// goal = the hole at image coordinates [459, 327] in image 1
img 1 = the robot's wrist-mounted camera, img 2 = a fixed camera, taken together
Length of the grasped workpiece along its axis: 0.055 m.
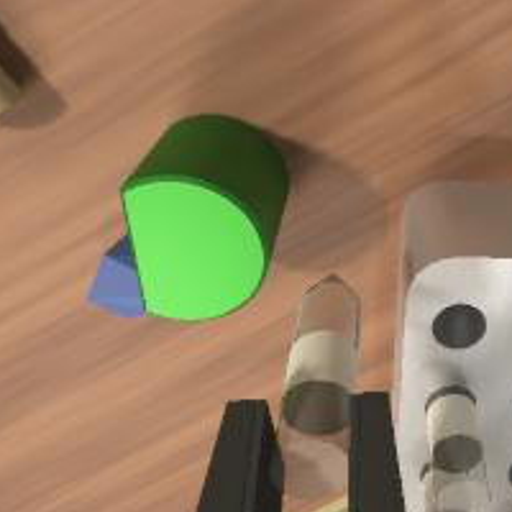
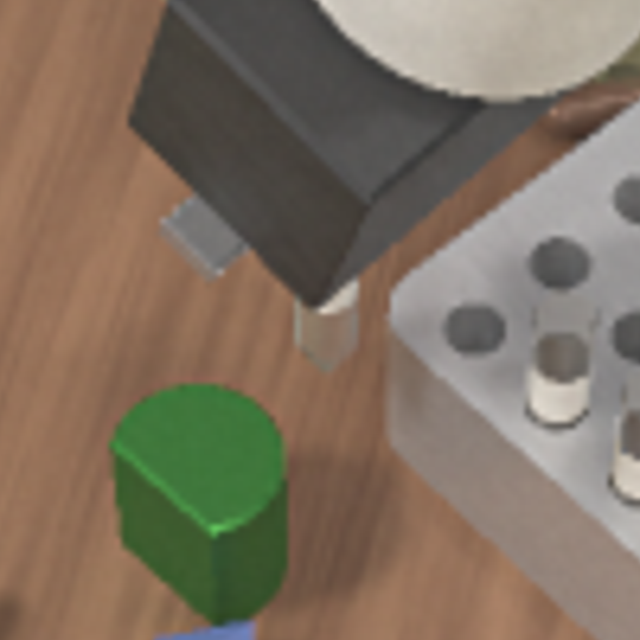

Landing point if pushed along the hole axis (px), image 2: (326, 370)
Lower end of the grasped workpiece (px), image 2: (326, 366)
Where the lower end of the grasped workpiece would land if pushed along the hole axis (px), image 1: (333, 277)
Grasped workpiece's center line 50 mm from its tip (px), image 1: (314, 448)
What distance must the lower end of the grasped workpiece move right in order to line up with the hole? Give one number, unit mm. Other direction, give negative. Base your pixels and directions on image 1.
+27.2
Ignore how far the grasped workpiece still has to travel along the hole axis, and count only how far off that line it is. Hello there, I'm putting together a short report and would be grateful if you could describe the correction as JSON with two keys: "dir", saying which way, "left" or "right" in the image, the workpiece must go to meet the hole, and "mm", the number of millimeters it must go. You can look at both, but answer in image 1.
{"dir": "right", "mm": 27.2}
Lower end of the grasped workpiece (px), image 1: (333, 280)
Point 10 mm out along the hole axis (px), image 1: (463, 353)
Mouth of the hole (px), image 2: (474, 329)
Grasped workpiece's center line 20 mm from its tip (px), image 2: (325, 308)
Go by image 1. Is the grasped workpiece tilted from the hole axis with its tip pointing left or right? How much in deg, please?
0°
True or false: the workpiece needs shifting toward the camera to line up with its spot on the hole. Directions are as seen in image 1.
False
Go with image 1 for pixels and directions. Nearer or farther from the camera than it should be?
nearer
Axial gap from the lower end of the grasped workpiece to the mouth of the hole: 1.2 mm
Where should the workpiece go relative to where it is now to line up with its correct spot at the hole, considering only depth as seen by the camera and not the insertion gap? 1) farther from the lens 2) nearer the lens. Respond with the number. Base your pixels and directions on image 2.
1
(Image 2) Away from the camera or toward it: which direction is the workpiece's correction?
Away from the camera.
